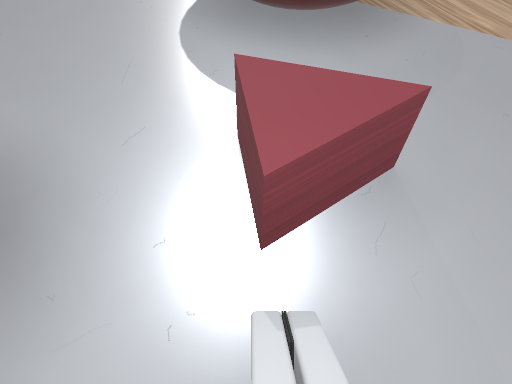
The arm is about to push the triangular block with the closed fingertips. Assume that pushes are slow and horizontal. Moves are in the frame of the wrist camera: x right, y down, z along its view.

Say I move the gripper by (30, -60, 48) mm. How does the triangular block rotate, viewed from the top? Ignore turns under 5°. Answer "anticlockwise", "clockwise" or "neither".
anticlockwise

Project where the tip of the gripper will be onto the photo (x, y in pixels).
(343, 158)
